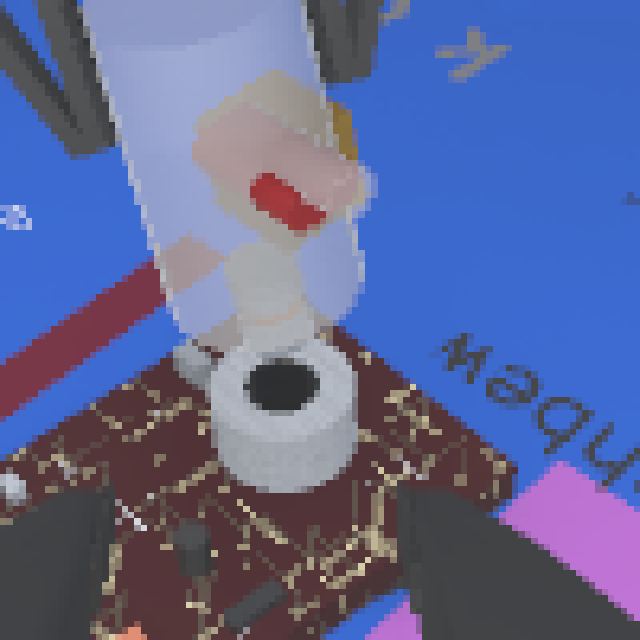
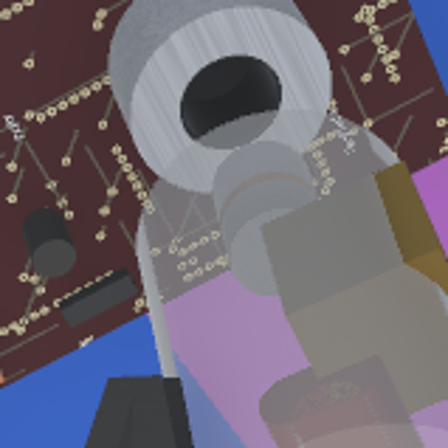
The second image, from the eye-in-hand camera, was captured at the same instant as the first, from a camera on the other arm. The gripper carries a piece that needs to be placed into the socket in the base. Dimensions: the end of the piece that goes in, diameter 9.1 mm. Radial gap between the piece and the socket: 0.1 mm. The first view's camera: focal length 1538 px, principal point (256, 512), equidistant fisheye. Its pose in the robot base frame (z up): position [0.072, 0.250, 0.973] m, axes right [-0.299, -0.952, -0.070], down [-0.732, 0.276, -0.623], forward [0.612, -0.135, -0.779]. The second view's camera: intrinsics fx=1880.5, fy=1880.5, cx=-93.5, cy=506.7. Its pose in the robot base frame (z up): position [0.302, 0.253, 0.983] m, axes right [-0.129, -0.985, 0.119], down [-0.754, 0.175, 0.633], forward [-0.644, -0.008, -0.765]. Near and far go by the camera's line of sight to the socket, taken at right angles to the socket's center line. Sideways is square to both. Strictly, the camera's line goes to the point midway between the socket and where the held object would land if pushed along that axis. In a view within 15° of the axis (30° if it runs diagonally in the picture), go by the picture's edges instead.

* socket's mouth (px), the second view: (231, 103)
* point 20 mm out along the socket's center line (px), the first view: (272, 276)
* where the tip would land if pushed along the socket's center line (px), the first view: (284, 396)
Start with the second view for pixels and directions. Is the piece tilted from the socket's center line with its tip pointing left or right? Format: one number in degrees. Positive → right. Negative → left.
6
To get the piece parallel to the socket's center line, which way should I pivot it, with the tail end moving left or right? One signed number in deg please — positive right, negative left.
6
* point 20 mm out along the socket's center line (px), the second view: (287, 207)
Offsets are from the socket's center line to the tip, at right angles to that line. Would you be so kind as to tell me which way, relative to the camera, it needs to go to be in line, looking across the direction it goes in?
Toward the camera
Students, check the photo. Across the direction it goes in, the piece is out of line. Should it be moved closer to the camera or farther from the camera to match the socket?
Closer
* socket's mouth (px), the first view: (281, 385)
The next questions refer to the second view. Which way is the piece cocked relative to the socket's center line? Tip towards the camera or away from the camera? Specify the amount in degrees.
away, 4°
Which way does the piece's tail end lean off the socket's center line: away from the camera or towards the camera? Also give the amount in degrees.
towards, 4°
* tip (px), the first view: (279, 334)
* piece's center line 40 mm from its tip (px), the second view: (335, 439)
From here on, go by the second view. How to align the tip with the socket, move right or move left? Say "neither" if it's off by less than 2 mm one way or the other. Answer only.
neither
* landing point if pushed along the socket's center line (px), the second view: (228, 122)
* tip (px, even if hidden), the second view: (260, 182)
